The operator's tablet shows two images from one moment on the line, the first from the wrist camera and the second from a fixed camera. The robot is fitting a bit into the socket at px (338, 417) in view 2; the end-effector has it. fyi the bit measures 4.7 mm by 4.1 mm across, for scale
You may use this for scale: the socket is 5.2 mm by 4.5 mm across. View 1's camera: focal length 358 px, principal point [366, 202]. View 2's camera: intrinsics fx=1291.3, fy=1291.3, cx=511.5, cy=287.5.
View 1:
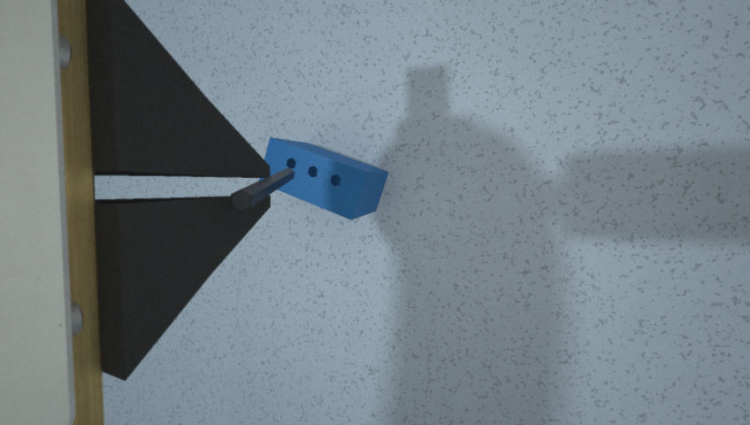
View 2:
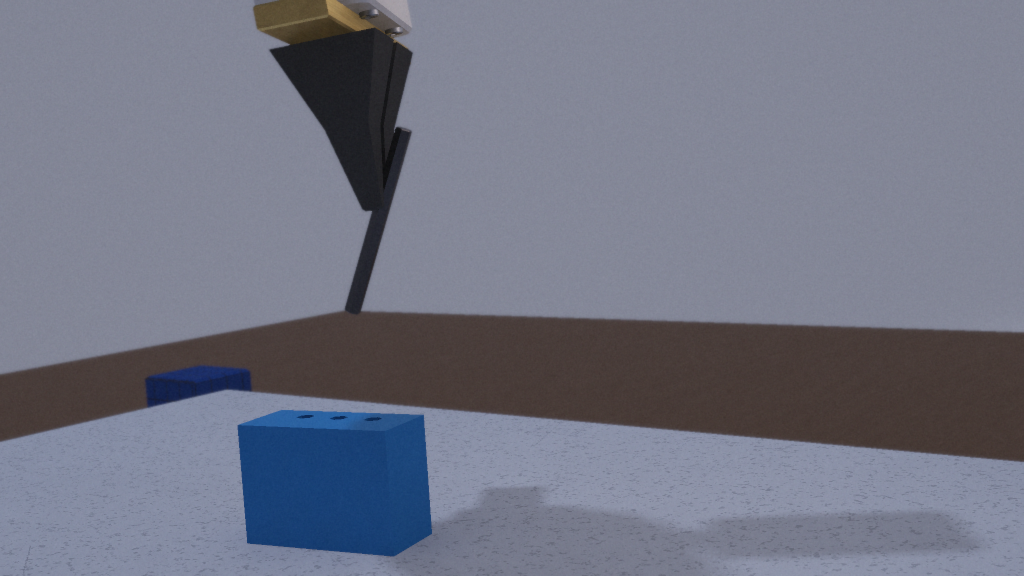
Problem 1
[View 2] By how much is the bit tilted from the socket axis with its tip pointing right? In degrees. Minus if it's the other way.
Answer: -19.1
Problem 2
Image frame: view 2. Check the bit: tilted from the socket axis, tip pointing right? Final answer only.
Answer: no
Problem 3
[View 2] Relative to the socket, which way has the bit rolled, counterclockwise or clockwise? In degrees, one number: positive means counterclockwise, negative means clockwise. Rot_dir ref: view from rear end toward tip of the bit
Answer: 13.7
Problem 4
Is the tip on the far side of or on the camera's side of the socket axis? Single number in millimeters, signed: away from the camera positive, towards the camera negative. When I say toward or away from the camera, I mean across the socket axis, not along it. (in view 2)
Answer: -2.2
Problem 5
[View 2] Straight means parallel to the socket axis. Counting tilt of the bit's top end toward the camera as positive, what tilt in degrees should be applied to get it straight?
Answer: -10.7°
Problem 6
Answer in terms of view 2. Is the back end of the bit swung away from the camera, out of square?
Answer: No
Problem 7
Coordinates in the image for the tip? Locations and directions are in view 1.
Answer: [288, 174]
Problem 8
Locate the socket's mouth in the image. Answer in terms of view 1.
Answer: [312, 171]
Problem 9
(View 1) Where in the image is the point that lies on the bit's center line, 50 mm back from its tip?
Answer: [245, 198]
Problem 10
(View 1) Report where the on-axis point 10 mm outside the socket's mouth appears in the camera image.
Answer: [301, 171]
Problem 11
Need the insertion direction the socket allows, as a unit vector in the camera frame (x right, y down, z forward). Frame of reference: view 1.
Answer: [0.33, -0.09, 0.94]
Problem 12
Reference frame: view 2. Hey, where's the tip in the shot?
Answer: [352, 312]
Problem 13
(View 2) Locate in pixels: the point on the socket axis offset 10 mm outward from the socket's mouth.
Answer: [336, 382]
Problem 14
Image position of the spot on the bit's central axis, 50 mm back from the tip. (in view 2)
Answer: [401, 139]
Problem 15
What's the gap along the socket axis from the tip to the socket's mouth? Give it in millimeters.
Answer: 29.8 mm
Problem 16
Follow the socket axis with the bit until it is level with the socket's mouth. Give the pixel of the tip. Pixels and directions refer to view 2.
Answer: [360, 417]
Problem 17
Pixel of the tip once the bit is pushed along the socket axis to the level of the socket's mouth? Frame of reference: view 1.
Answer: [326, 173]
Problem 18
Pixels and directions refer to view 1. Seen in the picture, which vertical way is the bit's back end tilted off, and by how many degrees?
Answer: Down, 5.4°
